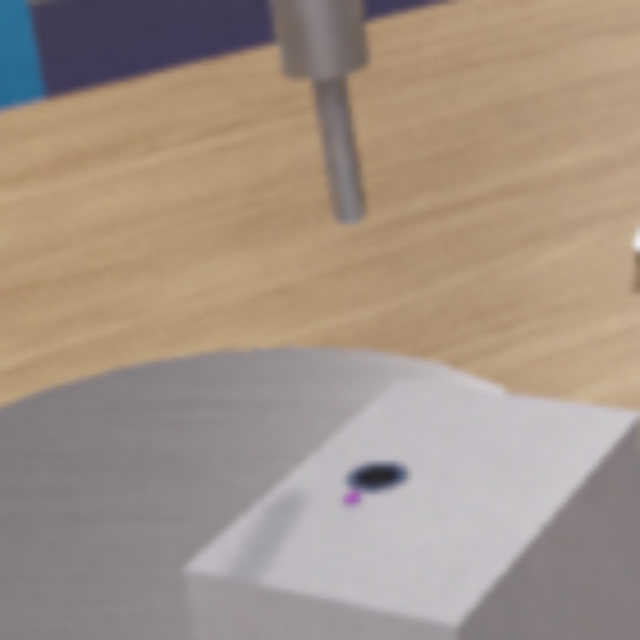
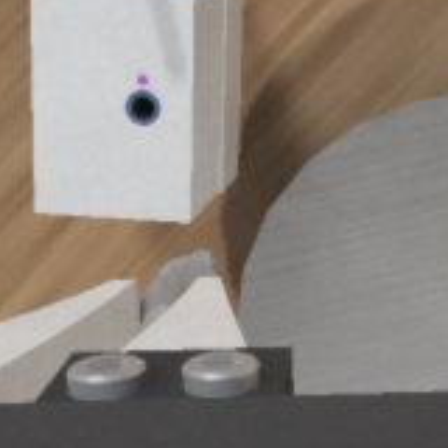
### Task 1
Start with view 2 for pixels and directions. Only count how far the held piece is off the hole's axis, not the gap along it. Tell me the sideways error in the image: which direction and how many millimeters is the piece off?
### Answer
Right, 13 mm
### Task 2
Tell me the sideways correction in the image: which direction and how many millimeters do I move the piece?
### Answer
Left, 13 mm
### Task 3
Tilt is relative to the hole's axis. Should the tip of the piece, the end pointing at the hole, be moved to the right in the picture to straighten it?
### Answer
Yes
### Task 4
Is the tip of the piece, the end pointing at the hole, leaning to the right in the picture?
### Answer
No
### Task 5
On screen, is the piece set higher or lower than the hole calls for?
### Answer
lower
